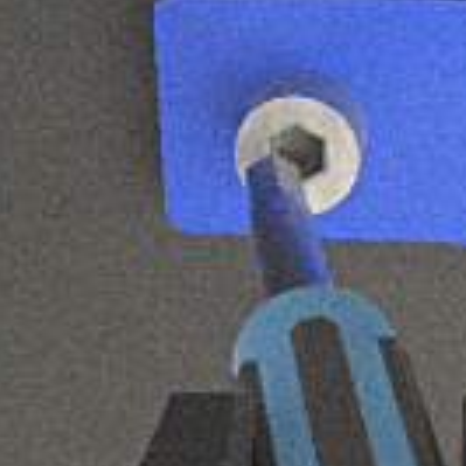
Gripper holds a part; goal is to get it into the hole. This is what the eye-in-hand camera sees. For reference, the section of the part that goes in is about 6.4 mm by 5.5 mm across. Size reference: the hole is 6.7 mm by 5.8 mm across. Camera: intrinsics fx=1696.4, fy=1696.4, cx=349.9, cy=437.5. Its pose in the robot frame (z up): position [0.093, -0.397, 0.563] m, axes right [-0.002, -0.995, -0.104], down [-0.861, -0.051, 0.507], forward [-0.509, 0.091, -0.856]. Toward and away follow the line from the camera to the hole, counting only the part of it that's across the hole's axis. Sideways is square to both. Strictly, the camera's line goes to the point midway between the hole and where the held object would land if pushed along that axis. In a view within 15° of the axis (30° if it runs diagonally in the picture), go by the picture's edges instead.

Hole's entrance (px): [296, 157]
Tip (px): [271, 180]
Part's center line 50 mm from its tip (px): [330, 423]
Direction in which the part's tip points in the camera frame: [-0.14, -0.52, 0.84]
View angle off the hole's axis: 23°
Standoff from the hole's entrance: 5 mm
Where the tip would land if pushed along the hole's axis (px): [277, 163]
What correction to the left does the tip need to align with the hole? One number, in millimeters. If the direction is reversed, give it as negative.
-2
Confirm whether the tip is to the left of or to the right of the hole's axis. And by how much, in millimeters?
Left, 2 mm
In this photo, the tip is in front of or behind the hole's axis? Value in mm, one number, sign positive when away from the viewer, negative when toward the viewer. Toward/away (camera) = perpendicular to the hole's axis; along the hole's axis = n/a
1
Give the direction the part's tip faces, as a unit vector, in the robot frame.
[0.02, 0.24, -0.97]
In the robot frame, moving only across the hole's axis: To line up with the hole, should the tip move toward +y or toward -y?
-y
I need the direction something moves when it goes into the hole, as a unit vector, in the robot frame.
[0.00, 0.00, -1.00]
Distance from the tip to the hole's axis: 2 mm
